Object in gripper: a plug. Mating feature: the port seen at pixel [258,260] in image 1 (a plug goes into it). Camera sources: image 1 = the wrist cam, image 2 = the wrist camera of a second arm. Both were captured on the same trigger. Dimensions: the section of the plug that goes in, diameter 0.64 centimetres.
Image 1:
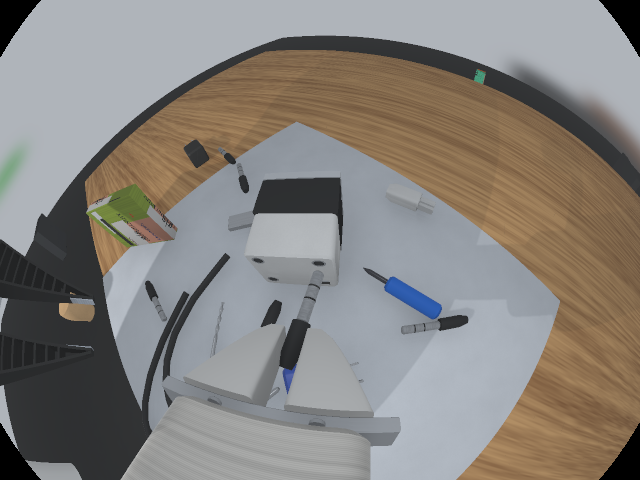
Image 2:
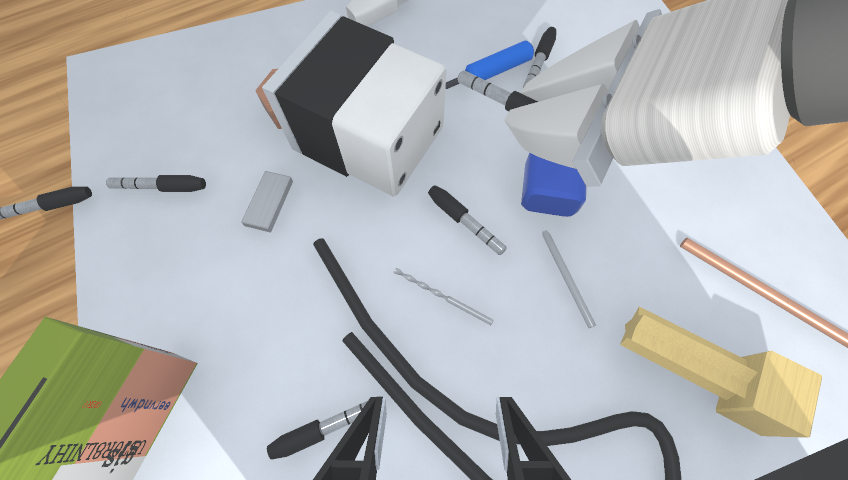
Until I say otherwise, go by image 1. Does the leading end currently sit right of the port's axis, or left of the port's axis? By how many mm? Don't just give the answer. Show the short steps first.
Leading end at [319, 272], port at [258, 260]
Gap along the axis ≈ 10.6 mm
Pushed straight in, it lands at [320, 255]
Its miss has a component of 60.9 px right
Scale that way ≈ 1.64 px/mm
Offset = 60.9 / 1.64 = 37.1 mm
Final answer: 37.1 mm right
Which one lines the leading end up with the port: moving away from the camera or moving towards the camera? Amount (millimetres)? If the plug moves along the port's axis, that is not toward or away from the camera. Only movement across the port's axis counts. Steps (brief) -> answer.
Image 1: leading end at [319, 272], port at [258, 260]
Image 2: leading end at [460, 76], port at [398, 144]
Let g be the gap along the axis, d the offset away from image 1's camera, and s the offset to the right in image 1
s ≈ 37.2 mm
In image 1 it looks -1.1 mm out along the axis: 0.93 g + 0.37 d - 0.05 s = -1.1
In image 2 it looks -43.0 mm across the axis (down is positive): 0.75 d - 0.67 s = -43.0
Solving: g = 10.4 mm, d = -24.1 mm
Final answer: 24.1 mm away
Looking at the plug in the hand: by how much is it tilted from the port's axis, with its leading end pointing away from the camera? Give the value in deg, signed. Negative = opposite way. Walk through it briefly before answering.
If it were straight, the plug would be seen about 68° from end-on
It's seen about 62° from end-on
Its rear end leans 68 - 62 = 6° towards the camera, so its leading end points away from the camera
Final answer: 6
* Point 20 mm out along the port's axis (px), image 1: [251, 289]
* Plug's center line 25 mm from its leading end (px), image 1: [304, 313]
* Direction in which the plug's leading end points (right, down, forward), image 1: [0.28, -0.76, 0.58]
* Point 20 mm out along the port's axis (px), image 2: [434, 161]
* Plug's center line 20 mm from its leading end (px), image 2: [493, 92]
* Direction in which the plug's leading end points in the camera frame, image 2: [-0.76, -0.52, 0.38]
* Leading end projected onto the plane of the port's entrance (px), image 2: [441, 67]
